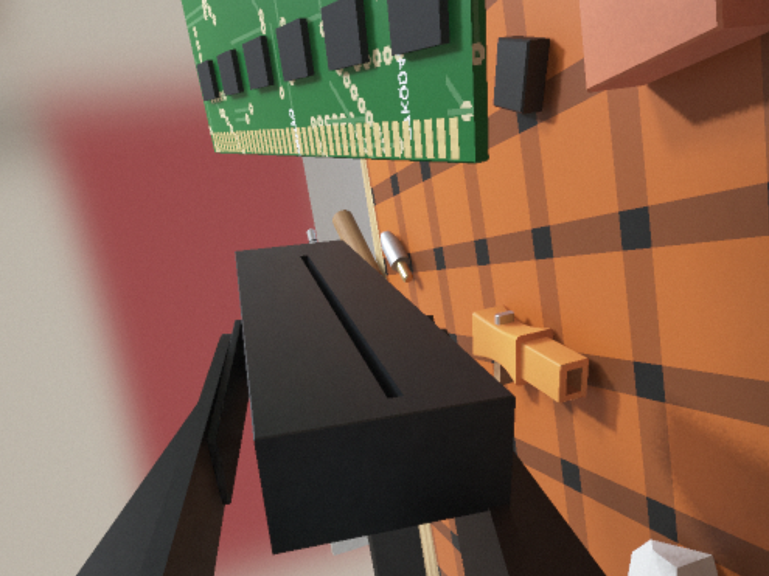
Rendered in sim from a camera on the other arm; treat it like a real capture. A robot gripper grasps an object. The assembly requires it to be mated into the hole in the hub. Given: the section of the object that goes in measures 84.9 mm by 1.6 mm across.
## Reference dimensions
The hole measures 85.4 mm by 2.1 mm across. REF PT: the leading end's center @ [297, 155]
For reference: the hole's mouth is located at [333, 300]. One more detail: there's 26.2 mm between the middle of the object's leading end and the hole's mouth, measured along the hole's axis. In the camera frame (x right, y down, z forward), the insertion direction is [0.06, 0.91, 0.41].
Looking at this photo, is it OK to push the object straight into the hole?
Not yet. Tilt the object's tail end 3 degrees right, pivoting on its leading end. Twist it 17 degrees clockwise, as seen from its tail end. Move the object 4 mm right and 10 mm away from the camera. Then slide it straight in.

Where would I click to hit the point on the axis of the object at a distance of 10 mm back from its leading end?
[285, 82]

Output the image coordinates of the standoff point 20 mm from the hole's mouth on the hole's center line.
[323, 189]

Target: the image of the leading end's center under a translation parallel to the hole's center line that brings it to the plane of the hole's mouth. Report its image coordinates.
[314, 318]

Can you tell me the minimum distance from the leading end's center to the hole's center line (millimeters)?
10
